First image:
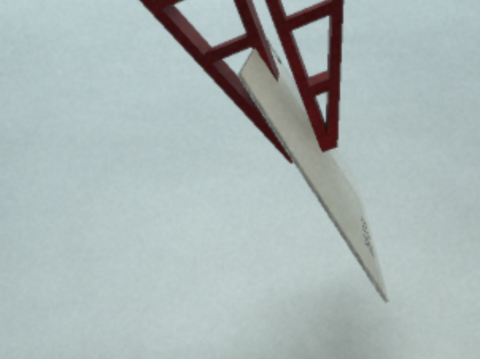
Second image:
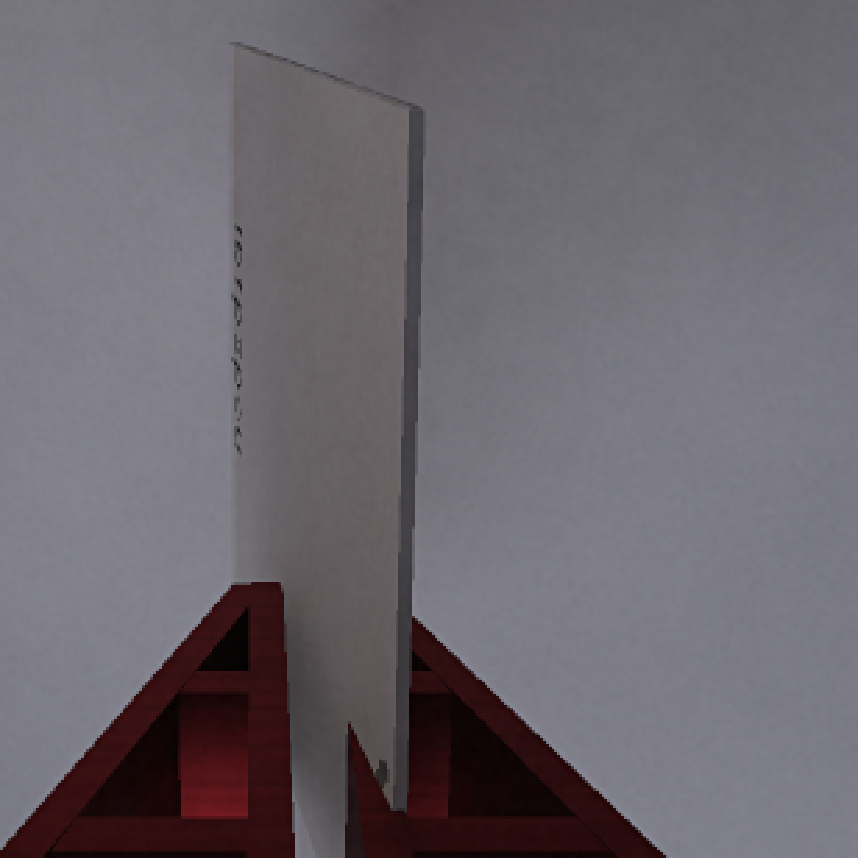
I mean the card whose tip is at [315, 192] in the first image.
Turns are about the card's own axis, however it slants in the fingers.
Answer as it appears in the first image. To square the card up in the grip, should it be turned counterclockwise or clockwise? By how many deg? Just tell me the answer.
Clockwise, 12 degrees
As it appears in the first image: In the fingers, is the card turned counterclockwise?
Yes
